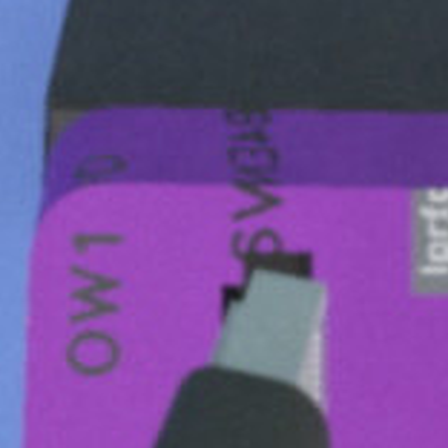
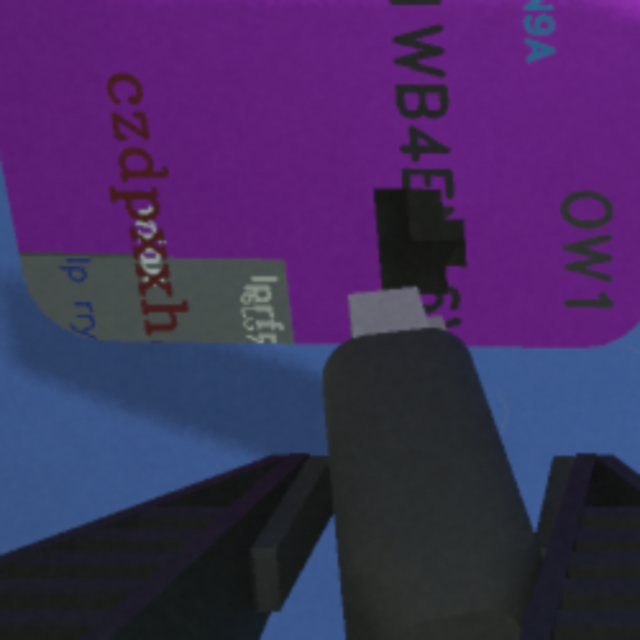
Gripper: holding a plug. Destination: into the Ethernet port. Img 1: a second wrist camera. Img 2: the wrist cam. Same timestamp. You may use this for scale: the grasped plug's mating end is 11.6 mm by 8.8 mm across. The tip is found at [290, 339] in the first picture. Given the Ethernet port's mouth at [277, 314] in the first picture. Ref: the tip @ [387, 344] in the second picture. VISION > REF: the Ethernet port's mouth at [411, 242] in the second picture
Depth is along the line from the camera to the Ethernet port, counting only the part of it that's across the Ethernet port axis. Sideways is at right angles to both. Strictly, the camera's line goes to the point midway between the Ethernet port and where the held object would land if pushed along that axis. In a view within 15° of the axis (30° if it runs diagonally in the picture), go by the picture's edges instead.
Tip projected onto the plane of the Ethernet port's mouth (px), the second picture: [414, 288]
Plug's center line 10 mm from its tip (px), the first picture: [266, 419]
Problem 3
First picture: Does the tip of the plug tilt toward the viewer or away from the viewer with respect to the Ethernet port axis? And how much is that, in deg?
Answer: Toward, 1 deg
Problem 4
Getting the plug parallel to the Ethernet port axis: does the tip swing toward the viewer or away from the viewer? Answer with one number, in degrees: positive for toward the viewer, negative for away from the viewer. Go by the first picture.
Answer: -1
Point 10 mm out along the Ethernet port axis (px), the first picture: [286, 379]
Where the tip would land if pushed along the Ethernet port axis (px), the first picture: [277, 258]
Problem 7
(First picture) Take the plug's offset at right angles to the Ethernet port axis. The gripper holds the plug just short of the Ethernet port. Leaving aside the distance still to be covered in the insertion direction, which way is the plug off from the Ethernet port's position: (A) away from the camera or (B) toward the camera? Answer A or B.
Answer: B
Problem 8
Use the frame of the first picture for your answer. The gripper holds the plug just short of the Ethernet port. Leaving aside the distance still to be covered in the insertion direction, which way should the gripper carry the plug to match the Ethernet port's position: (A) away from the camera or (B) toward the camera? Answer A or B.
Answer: A
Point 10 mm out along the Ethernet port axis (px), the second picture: [390, 280]
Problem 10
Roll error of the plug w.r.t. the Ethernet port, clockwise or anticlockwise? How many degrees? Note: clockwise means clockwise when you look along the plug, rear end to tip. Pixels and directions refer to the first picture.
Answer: 0 deg
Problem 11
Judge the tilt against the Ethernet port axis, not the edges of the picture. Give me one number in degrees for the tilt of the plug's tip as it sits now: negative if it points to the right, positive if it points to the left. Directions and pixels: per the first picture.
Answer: -18°
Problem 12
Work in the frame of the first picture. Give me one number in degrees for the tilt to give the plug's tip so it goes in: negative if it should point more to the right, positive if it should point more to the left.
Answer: +18°
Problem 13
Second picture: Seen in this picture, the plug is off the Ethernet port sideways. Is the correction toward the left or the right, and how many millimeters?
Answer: Toward the left, 2.6 mm
